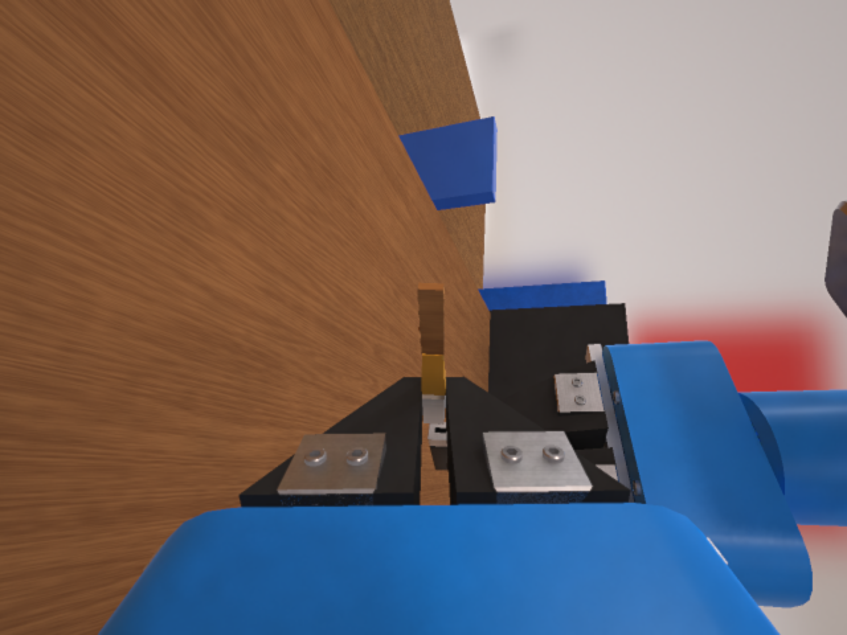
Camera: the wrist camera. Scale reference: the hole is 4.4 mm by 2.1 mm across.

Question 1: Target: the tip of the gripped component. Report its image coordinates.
(434, 421)
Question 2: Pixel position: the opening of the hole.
(440, 430)
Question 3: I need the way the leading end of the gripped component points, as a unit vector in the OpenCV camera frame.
[0.01, 0.63, 0.77]
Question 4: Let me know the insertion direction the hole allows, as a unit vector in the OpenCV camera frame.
[0.09, 0.64, 0.77]
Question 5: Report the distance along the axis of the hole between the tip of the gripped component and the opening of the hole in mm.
8.5 mm
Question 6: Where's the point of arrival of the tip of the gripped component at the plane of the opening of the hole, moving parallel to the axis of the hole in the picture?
(436, 431)
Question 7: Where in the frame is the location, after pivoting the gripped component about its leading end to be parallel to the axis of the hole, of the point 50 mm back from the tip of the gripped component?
(417, 337)
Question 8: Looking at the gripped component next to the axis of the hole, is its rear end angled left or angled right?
Right
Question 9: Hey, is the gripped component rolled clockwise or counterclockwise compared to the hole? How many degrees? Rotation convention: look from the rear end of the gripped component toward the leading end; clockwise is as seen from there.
Can't tell exactly from this view: somewhere between 18° clockwise and 12° counterclockwise. A closer look or another angle would help.
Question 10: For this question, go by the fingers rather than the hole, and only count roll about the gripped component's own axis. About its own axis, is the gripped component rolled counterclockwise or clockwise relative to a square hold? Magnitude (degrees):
Unclear from this view: probably between 23° clockwise and 7° counterclockwise. A closer look or another angle would help.
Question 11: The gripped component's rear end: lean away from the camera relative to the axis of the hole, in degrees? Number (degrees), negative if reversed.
-1
